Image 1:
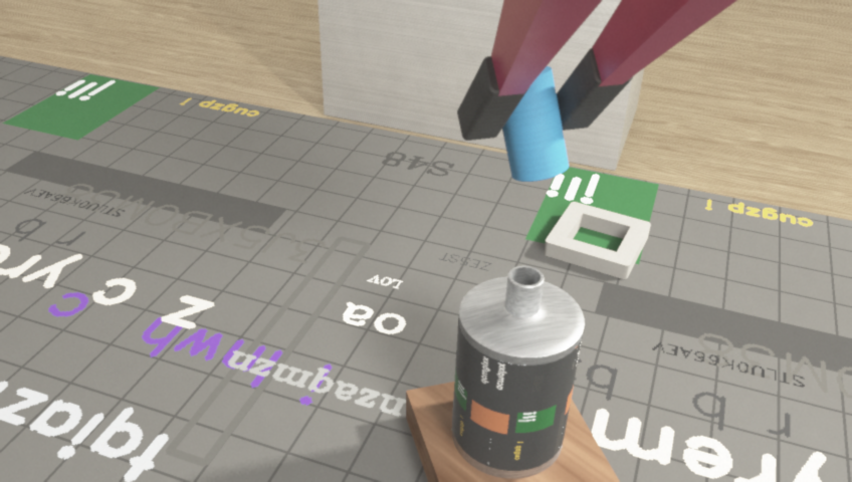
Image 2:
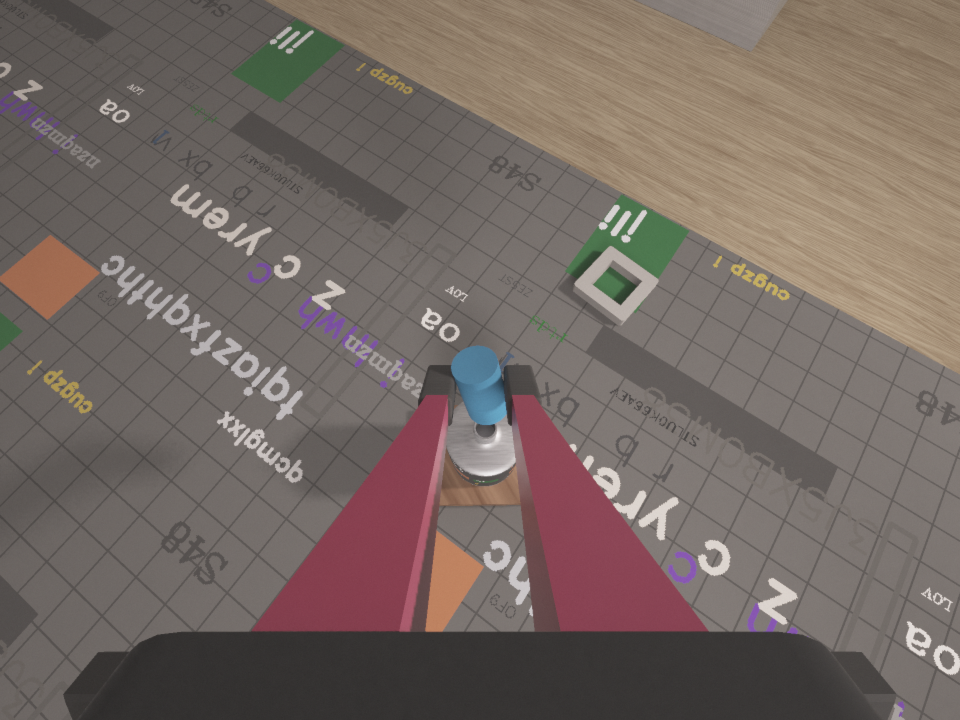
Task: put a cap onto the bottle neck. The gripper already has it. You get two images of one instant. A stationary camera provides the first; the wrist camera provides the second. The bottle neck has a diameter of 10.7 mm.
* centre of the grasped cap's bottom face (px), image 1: x=540, y=171
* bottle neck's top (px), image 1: x=526, y=276
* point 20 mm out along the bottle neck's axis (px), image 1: x=532, y=220
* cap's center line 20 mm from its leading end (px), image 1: x=526, y=100
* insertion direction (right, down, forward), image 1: [-0.02, 0.82, 0.57]
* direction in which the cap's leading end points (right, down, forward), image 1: [0.23, 0.91, 0.35]
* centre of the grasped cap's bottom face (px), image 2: x=488, y=407
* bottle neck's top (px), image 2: x=485, y=427
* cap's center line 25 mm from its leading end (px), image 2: x=475, y=368
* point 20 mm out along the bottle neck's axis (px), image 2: x=486, y=417
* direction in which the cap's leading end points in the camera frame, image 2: [0.18, 0.59, 0.78]
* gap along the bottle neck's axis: 35.6 mm
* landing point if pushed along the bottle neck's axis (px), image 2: x=486, y=427
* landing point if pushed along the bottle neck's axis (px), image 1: x=527, y=275
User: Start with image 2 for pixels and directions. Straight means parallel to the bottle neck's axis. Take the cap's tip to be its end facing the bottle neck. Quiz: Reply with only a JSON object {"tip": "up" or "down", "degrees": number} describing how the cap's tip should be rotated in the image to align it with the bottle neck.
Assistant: {"tip": "up", "degrees": 17}
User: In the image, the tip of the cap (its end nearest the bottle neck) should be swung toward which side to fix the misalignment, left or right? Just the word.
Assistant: left
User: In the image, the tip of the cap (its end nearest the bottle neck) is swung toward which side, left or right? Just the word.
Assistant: right
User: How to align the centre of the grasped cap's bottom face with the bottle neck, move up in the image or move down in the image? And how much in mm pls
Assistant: down, 0.3 mm
